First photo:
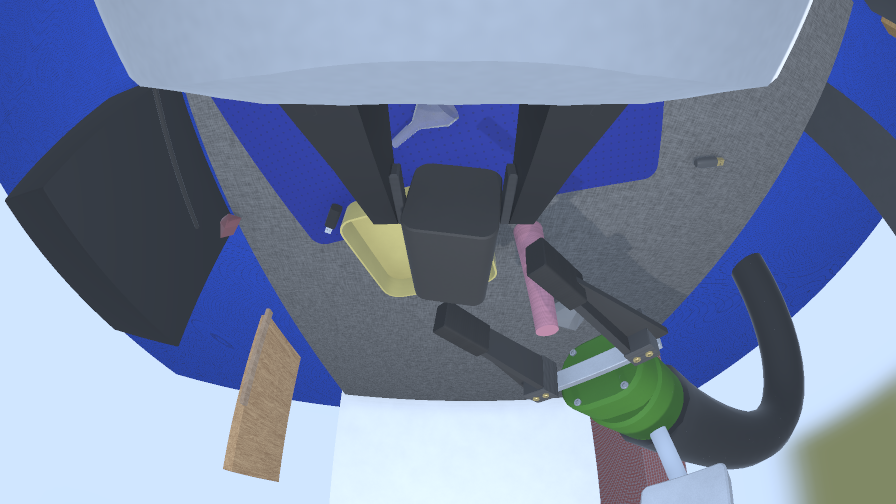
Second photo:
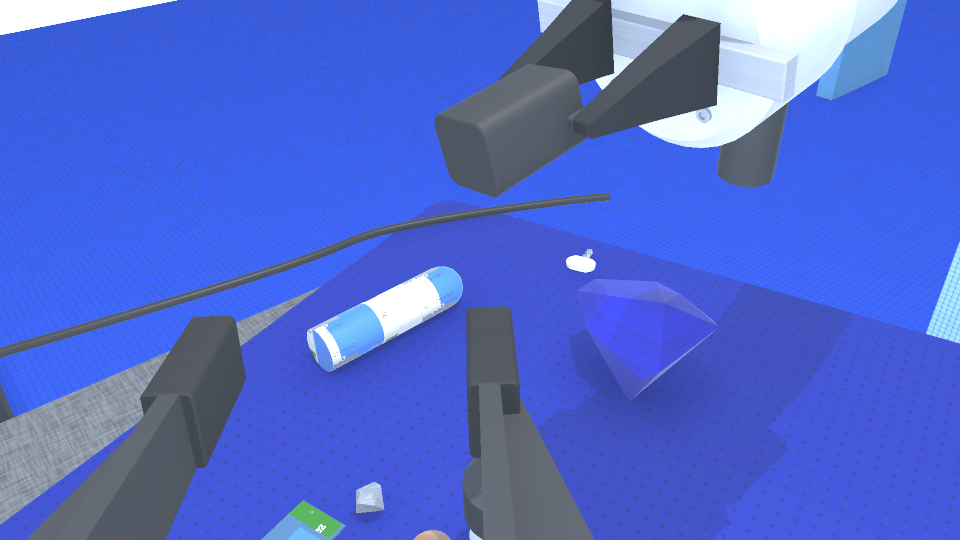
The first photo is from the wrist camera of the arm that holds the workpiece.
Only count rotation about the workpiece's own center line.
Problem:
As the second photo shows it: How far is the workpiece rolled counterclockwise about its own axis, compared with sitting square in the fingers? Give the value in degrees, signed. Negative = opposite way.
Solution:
+8
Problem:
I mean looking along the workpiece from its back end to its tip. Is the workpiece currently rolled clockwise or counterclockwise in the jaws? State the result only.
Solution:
Clockwise
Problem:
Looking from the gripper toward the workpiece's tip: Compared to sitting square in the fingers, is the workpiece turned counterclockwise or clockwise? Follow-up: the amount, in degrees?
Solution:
Clockwise, 8°
